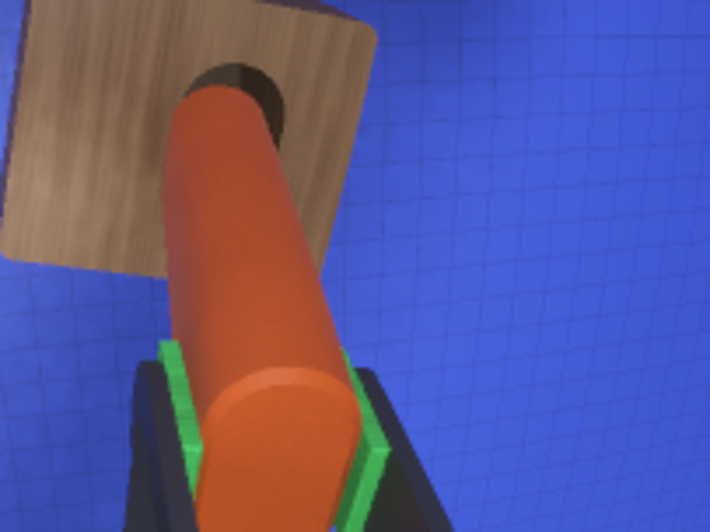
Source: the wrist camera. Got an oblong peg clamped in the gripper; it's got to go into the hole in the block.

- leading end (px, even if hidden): x=212, y=163
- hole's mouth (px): x=225, y=152
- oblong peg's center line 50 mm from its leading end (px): x=242, y=318
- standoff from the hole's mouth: 2.2 mm
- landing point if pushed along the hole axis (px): x=210, y=160
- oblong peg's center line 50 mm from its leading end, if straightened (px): x=285, y=275
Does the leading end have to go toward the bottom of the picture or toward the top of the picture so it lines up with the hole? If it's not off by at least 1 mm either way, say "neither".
up
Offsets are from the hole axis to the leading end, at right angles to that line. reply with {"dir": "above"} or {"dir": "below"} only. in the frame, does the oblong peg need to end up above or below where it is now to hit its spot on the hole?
{"dir": "above"}
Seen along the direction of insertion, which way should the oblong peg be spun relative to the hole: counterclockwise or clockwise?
It should be spun clockwise.
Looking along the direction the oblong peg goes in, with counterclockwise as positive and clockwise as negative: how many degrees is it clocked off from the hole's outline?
5°
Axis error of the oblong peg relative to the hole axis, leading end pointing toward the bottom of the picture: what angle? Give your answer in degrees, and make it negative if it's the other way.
-7
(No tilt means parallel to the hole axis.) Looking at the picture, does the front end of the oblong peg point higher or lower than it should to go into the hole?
higher
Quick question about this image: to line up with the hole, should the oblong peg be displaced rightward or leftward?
It should be displaced rightward.
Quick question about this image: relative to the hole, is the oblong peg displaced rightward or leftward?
It's displaced leftward.
